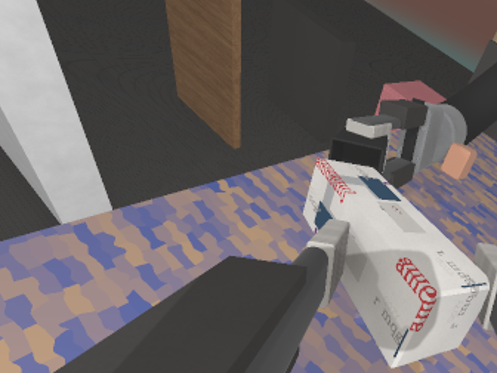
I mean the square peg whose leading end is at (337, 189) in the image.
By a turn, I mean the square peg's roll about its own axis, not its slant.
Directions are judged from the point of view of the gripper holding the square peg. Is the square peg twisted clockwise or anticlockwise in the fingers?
Clockwise
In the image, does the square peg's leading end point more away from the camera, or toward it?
Away
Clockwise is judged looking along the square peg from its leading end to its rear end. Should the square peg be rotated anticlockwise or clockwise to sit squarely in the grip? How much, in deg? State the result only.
Clockwise, 13.3 degrees
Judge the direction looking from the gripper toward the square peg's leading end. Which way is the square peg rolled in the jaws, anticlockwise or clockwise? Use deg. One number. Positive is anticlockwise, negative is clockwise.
-13.3
